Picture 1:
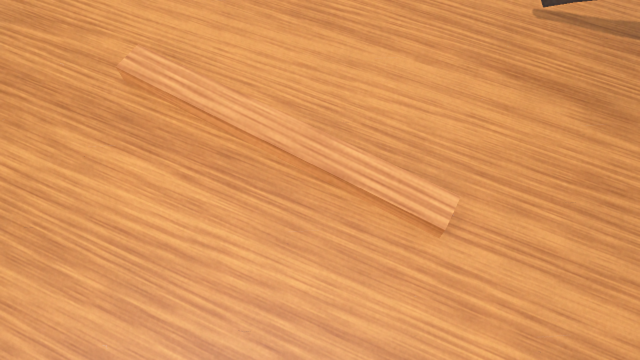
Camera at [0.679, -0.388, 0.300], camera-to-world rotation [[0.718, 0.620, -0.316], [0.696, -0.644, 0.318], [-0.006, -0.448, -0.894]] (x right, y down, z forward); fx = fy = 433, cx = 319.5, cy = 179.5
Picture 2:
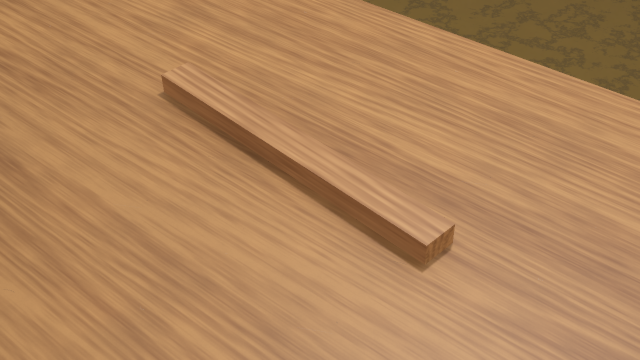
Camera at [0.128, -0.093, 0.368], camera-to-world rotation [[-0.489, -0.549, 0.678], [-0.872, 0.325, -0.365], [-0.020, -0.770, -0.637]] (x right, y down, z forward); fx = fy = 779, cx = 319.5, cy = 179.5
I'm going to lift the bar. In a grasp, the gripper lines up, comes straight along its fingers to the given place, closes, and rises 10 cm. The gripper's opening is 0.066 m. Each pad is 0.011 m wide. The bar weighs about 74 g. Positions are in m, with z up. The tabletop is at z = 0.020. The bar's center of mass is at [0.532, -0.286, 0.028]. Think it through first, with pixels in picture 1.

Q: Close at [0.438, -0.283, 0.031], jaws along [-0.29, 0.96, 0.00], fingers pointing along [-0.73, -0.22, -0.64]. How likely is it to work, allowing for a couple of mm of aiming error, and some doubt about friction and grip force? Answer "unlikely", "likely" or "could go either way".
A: Open fingertips: [174, 89] and [220, 33]
Their height above the table: 0.011 m
Way in: a finger hits the bar at [186, 92].
Answer: unlikely
